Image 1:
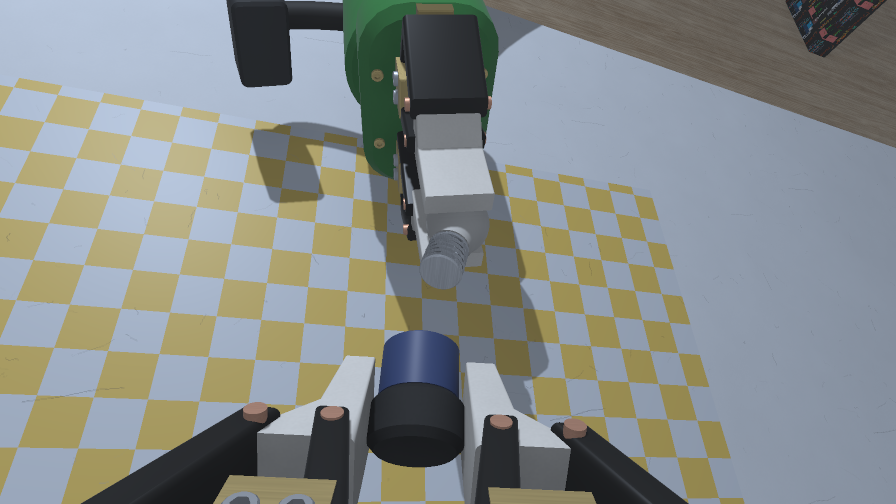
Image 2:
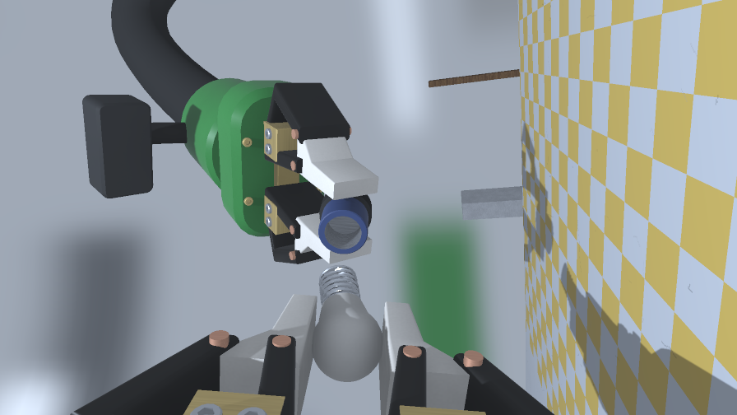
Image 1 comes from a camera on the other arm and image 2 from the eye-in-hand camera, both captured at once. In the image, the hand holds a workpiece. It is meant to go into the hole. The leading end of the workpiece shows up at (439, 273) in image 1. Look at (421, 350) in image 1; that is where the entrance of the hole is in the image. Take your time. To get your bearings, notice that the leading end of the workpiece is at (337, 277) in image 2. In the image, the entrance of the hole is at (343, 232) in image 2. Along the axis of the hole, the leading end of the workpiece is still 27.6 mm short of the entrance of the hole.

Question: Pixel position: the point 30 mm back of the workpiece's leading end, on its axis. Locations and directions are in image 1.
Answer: (458, 221)

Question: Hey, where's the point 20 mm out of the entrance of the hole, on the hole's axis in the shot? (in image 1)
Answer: (425, 291)

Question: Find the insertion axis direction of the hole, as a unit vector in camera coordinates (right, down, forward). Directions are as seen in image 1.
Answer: [-0.02, 0.75, -0.66]

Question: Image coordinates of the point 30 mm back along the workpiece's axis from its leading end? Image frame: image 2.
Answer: (348, 347)

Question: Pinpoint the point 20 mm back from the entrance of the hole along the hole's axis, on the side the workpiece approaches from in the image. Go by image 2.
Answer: (339, 257)

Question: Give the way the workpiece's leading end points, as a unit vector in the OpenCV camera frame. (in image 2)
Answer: [-0.17, -0.58, 0.79]

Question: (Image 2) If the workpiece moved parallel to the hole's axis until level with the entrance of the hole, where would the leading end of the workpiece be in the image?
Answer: (342, 241)

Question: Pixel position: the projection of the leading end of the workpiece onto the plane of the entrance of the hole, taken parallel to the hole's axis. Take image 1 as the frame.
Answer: (436, 351)

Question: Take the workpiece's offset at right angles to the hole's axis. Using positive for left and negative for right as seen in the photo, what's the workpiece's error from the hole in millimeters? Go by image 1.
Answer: -4 mm

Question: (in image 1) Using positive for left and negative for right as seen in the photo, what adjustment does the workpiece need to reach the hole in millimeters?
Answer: +4 mm

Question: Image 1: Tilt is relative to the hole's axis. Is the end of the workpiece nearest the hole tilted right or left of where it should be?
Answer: left

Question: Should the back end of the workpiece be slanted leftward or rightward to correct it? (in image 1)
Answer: It should be slanted leftward.

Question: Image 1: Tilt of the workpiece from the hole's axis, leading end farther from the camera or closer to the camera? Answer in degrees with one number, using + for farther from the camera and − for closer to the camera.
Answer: -12

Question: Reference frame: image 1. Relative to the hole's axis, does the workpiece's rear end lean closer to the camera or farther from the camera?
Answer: Farther

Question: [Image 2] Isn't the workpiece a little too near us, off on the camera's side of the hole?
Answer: No

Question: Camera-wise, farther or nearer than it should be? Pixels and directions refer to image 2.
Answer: Farther
